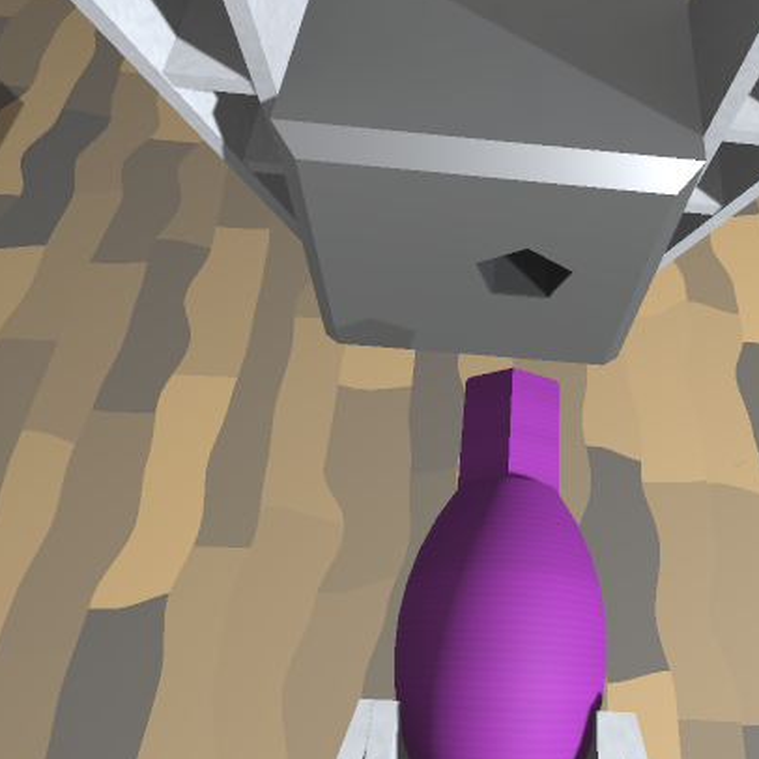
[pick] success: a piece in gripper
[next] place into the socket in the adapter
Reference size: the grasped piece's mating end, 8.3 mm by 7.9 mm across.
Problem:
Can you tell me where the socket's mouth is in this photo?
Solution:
(522, 275)
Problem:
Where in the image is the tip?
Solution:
(513, 384)
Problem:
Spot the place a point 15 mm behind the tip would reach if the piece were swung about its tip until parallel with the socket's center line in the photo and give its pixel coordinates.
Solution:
(502, 562)
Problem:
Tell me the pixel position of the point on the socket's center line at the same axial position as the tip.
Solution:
(517, 369)
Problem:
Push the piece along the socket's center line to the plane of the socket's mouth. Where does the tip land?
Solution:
(518, 292)
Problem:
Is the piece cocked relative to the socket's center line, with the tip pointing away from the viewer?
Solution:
No
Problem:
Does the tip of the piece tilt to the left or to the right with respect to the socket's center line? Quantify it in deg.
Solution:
1 degree left
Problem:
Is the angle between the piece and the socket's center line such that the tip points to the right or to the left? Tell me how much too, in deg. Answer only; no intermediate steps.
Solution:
1 degree left
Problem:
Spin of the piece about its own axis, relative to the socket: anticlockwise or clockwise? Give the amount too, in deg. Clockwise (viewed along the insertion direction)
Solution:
5 degrees anticlockwise
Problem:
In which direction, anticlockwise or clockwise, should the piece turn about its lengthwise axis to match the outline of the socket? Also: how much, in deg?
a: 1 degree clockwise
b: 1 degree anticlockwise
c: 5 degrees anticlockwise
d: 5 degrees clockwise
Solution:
d
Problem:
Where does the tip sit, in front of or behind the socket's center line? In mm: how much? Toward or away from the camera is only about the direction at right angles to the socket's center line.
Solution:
3.2 mm behind
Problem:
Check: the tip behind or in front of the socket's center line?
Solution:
Behind
